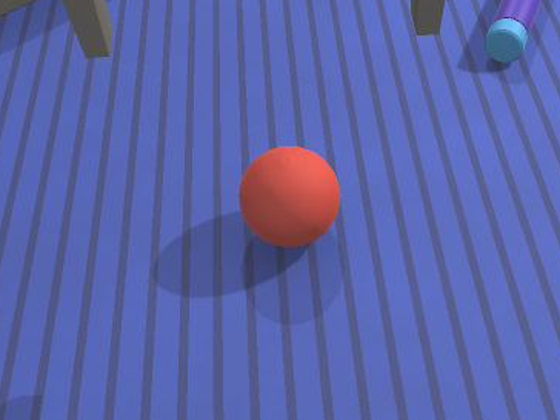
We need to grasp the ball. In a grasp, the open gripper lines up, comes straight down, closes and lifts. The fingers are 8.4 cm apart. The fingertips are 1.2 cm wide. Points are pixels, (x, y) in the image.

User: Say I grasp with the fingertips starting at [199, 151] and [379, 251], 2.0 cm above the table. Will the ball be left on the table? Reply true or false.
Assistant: false
